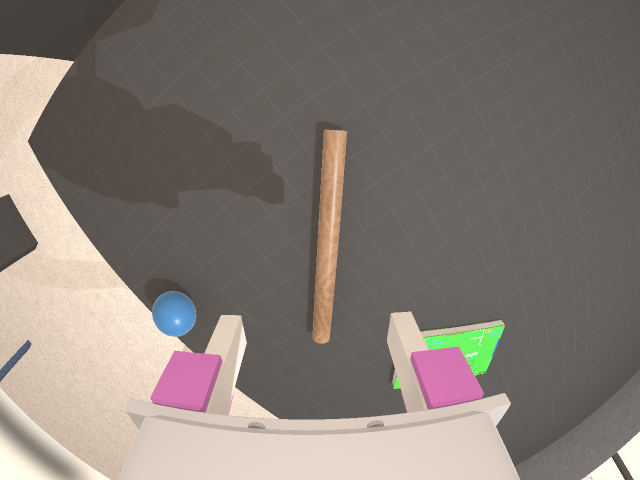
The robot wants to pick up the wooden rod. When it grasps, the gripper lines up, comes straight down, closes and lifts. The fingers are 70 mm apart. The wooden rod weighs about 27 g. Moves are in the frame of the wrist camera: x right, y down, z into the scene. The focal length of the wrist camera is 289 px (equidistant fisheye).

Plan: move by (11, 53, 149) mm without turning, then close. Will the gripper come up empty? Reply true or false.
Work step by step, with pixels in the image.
Open fingertips: (294, 335) and (363, 333)
Their height above the table: 5 mm
Way in: clear.
The fingers overlap it by 12 mm from their tips.
Width at the pads: 16 mm
Once gripped, the pads press on it head-on.
Weight: about 27 g
Center of mass: (327, 249), 94 mm horizontally from the middle of where it's gripped
The pads can hold that.
Answer: false
